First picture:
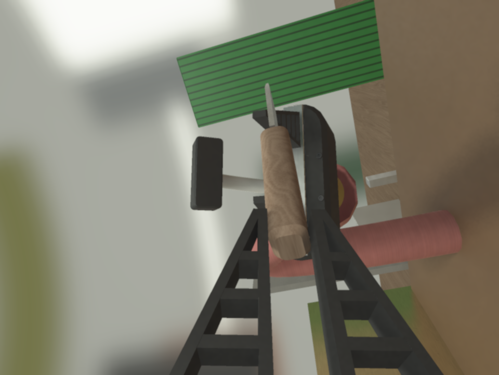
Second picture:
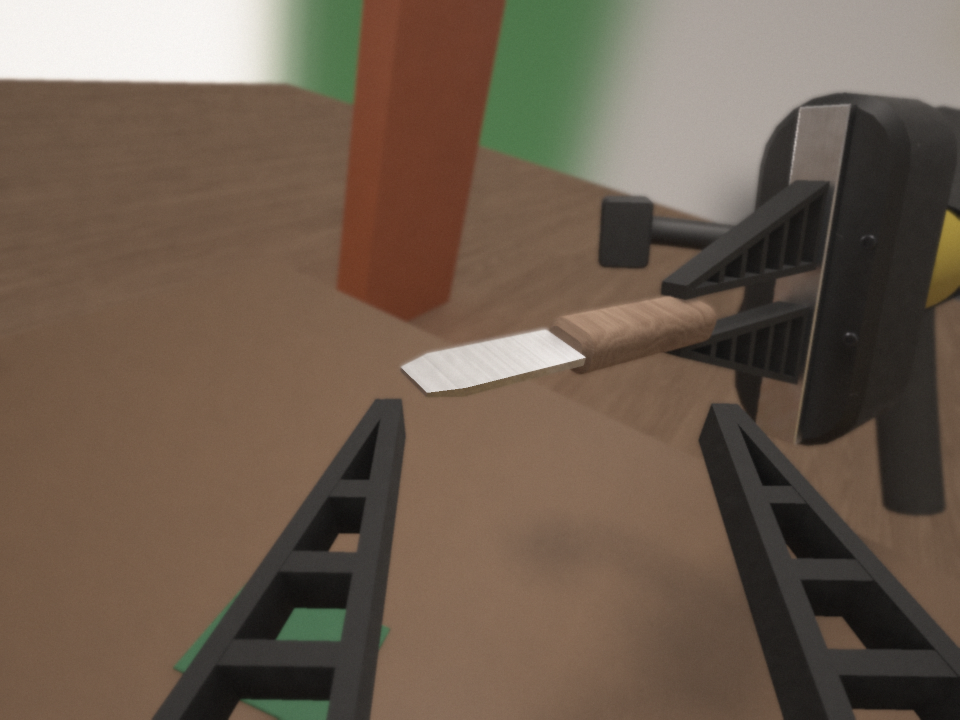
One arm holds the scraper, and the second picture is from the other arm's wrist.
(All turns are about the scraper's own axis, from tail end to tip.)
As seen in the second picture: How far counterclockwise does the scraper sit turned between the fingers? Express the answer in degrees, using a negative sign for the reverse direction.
-16

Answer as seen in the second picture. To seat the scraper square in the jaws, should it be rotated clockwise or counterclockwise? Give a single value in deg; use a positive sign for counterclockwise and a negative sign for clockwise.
+16

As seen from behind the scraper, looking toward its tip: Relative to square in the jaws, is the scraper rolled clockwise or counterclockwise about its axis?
Counterclockwise
